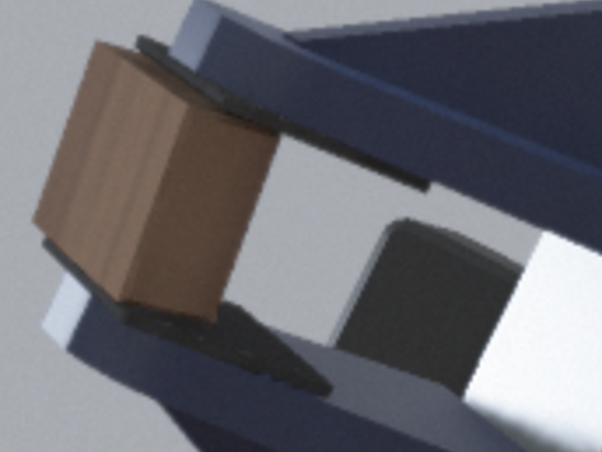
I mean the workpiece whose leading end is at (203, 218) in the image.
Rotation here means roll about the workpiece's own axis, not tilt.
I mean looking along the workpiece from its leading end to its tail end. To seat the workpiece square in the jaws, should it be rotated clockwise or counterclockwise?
Clockwise
